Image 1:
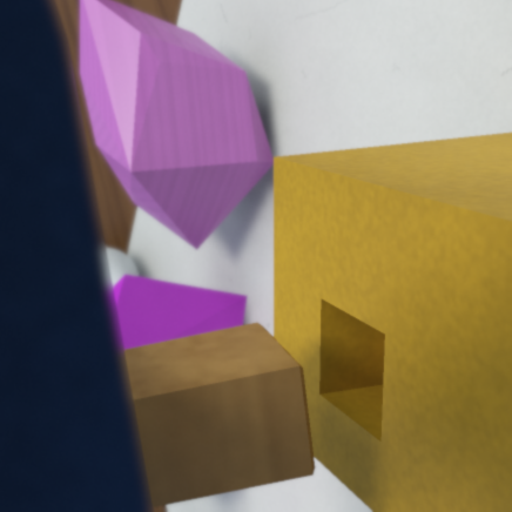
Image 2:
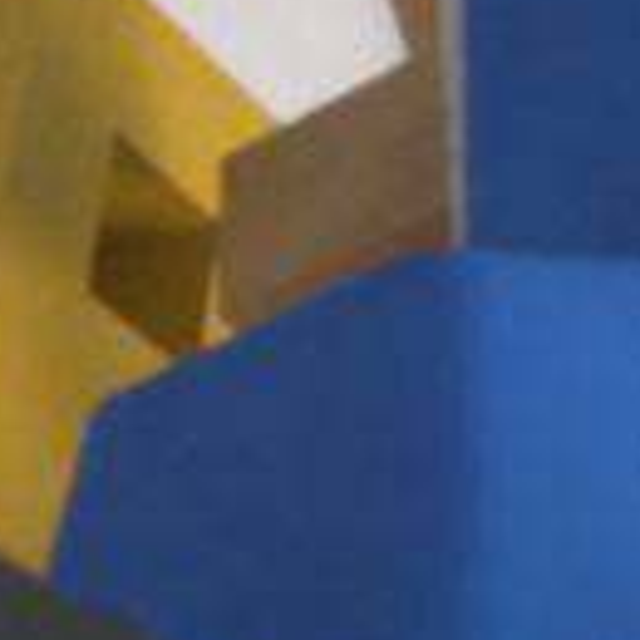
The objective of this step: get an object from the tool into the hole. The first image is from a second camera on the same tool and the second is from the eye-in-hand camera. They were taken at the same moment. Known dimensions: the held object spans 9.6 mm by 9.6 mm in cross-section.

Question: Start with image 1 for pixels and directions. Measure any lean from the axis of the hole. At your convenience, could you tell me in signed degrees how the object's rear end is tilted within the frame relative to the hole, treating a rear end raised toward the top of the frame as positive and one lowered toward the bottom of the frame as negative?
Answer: -3°
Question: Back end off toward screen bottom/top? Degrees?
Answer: Toward screen bottom, 3°
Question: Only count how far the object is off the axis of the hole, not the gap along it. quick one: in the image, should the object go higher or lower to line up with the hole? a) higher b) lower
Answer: a
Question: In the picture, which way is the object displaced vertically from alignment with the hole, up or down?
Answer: Down
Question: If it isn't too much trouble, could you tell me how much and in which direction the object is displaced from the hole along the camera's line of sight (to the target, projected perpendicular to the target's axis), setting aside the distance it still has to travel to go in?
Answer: 3.2 mm toward the camera
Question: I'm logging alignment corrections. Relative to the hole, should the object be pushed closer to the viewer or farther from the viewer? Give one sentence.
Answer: It should be pushed farther from the viewer.
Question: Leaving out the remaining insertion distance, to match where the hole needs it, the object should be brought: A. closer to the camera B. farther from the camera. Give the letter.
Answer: B
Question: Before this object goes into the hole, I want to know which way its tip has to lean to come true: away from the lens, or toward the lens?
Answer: Away from the lens
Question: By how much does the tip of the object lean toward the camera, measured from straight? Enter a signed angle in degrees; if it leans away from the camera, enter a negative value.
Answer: 10°
